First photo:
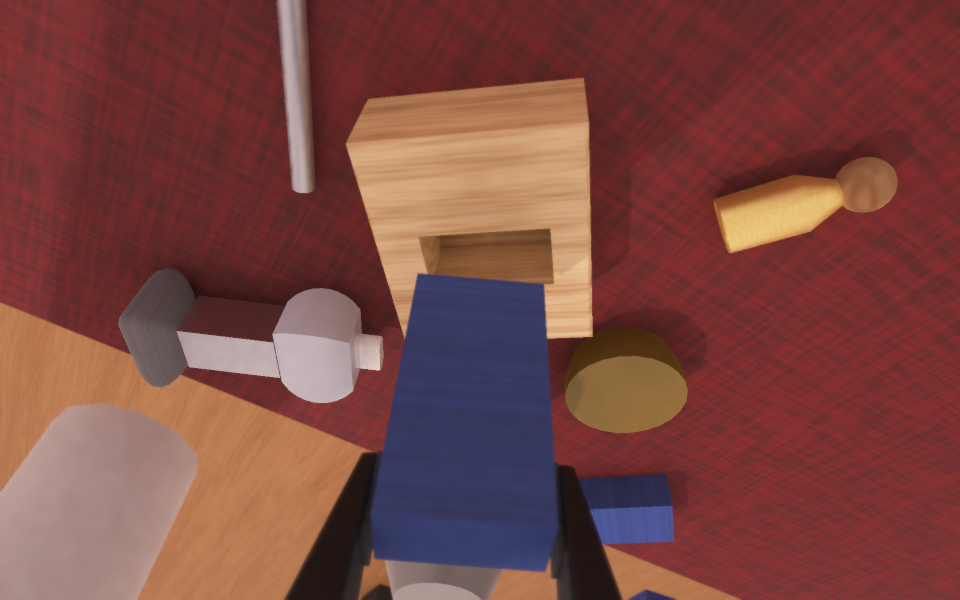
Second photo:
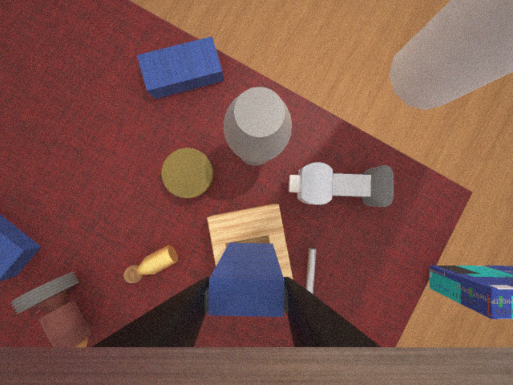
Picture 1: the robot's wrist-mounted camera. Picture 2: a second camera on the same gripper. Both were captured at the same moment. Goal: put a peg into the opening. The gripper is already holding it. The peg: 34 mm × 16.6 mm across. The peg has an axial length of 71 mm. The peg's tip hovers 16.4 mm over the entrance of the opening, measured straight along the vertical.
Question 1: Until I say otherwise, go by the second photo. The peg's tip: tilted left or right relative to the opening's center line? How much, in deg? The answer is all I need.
2° right

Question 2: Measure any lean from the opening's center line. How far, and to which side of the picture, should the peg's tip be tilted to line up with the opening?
2° to the left

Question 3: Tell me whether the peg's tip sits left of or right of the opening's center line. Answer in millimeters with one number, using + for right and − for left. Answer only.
1

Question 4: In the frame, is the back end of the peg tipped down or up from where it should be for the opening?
down

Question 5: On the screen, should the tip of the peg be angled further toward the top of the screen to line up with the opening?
No

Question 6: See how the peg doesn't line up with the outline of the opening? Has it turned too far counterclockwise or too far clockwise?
clockwise

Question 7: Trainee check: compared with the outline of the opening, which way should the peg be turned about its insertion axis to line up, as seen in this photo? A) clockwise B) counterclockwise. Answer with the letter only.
B

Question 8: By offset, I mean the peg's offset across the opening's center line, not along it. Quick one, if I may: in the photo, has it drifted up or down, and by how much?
Up, 2 mm
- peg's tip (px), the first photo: x=478, y=301
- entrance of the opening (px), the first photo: x=487, y=260
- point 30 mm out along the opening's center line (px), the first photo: x=479, y=332
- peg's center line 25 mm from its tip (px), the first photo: x=474, y=368
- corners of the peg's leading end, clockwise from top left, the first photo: x=417, y=273, x=544, y=283, x=535, y=328, x=417, y=319
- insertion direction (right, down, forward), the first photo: [0.08, -0.67, 0.74]
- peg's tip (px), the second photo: x=250, y=253
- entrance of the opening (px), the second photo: x=249, y=251
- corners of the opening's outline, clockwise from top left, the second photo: x=224, y=243, x=268, y=234, x=273, y=258, x=229, y=267
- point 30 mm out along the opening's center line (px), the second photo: x=249, y=261
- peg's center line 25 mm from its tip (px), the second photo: x=249, y=264
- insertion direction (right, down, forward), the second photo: [-0.04, 0.03, 1.00]
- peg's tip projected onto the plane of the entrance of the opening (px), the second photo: x=250, y=249
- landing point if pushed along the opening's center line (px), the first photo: x=483, y=265

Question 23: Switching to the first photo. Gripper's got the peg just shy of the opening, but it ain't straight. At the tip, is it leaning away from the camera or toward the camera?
Away

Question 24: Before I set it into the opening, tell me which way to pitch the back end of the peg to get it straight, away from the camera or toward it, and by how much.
Away from the camera by 2°
